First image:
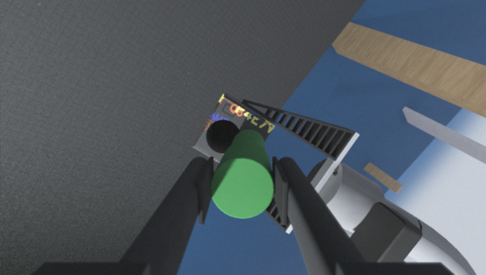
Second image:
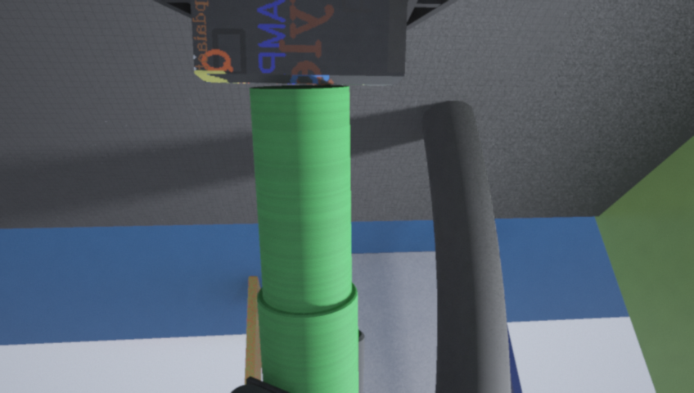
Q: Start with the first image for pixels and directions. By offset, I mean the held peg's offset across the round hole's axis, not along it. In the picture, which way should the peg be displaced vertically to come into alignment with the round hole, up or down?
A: Up

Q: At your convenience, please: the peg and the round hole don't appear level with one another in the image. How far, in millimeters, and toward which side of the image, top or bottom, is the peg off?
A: Toward the bottom, 7.1 mm

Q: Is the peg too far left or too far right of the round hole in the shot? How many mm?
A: Right, 21.3 mm

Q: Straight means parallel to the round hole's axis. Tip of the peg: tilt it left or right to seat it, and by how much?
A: Left by 3°
